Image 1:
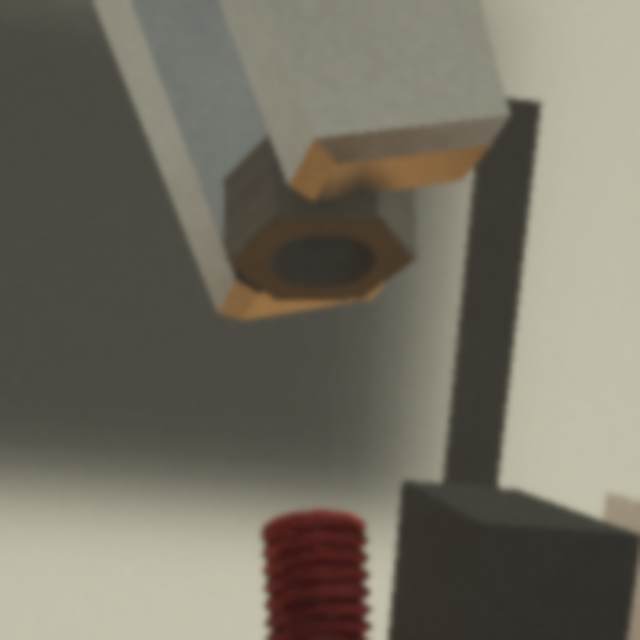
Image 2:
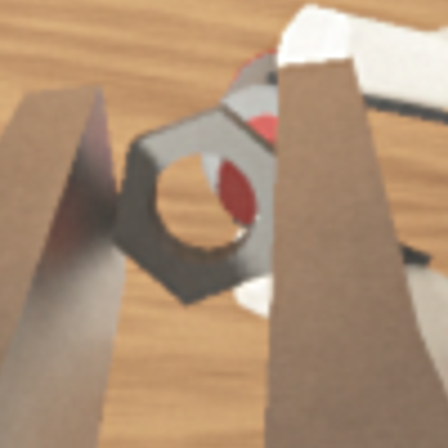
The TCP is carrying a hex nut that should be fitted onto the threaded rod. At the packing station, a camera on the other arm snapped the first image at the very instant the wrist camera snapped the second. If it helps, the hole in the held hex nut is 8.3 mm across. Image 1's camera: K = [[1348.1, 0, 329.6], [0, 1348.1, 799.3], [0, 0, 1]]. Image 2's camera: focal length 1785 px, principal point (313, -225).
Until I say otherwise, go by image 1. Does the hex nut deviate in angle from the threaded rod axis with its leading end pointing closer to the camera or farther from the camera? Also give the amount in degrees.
farther, 0.5°
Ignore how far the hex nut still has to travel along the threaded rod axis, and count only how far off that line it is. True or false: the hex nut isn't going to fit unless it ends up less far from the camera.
True
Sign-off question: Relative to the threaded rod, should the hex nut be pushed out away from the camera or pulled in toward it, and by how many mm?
In toward the camera, 3.5 mm
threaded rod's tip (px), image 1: (314, 525)
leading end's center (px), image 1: (322, 262)
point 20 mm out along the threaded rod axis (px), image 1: (302, 264)
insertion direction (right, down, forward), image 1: [0.04, 0.99, -0.11]
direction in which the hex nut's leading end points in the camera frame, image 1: [0.04, 0.99, -0.11]
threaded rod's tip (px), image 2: (257, 183)
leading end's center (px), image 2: (208, 194)
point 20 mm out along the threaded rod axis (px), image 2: (247, 220)
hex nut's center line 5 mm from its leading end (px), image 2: (204, 204)
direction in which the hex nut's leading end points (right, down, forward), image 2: [0.00, 0.08, 1.00]
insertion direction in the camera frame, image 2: [0.01, 0.08, 1.00]
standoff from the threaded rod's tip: 22.0 mm
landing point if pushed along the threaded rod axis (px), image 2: (225, 158)
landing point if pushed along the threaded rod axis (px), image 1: (335, 539)
